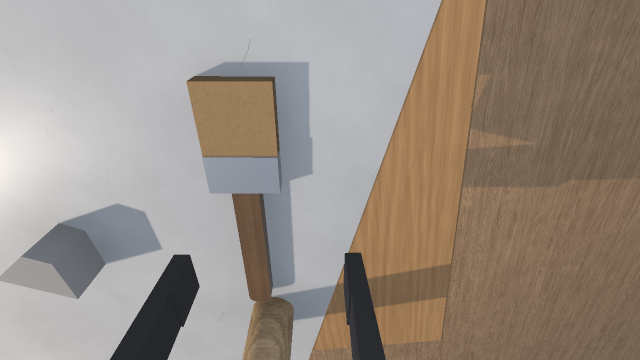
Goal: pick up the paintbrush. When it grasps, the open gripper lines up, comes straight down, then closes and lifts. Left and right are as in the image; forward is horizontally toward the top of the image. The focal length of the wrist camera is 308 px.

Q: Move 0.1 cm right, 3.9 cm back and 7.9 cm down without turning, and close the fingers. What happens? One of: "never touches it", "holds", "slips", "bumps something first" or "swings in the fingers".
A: bumps something first

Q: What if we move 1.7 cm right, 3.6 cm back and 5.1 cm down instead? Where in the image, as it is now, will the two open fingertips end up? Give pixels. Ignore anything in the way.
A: [260, 248] and [362, 247]

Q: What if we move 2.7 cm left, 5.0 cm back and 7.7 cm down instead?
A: [208, 237] and [296, 236]

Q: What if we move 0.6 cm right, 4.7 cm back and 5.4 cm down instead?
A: [246, 258] and [343, 257]

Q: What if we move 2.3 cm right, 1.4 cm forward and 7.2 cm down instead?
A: [268, 162] and [373, 161]
